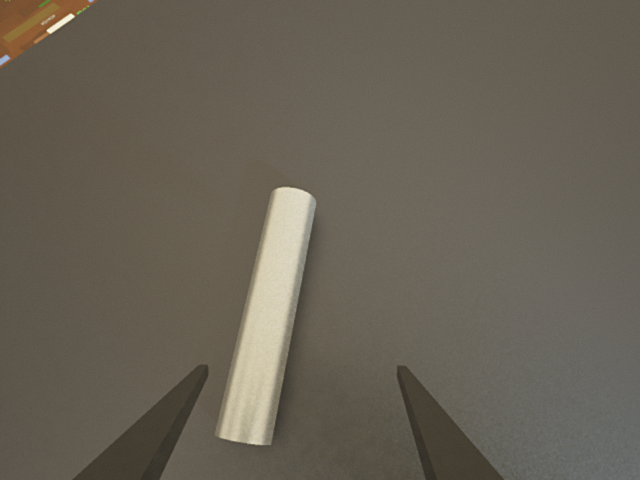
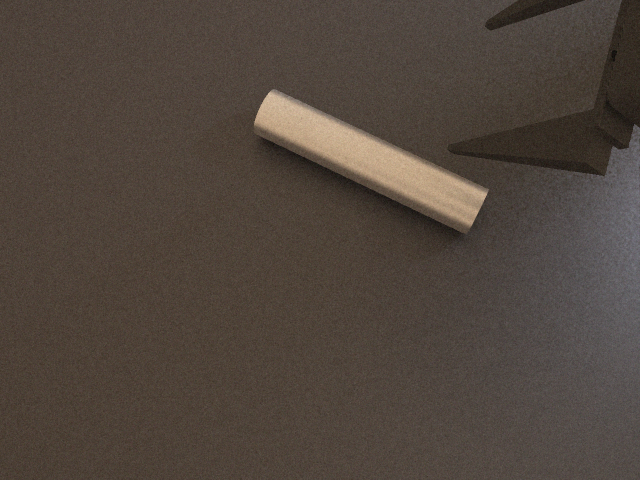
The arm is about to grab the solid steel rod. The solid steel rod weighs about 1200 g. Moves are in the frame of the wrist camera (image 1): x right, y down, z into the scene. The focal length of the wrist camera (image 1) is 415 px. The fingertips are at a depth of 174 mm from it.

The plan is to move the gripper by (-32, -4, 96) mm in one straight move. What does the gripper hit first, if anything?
Nothing
